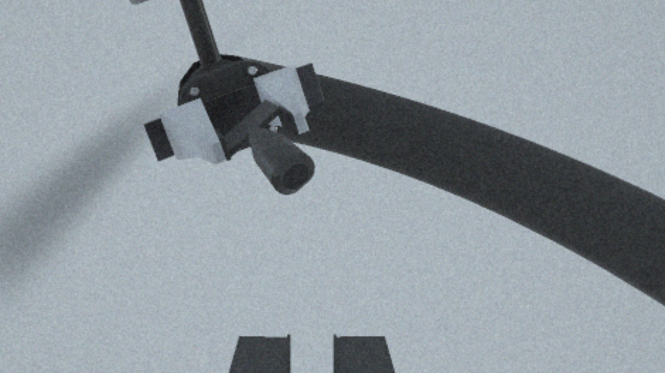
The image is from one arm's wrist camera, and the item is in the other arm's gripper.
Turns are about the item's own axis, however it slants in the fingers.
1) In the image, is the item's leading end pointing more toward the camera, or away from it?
Toward
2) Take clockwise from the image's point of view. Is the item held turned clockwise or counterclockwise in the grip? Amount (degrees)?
Counterclockwise, 21.9 deg
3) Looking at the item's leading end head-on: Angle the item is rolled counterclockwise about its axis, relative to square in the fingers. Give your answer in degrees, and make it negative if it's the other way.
21.9
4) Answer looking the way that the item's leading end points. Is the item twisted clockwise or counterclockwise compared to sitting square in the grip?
Clockwise
